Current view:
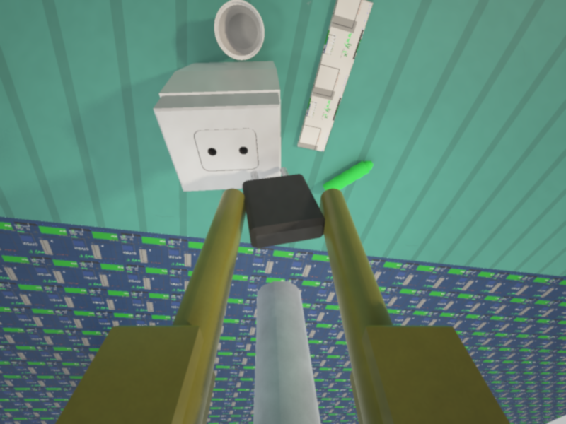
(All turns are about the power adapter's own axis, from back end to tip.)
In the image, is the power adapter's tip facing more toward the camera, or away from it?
away
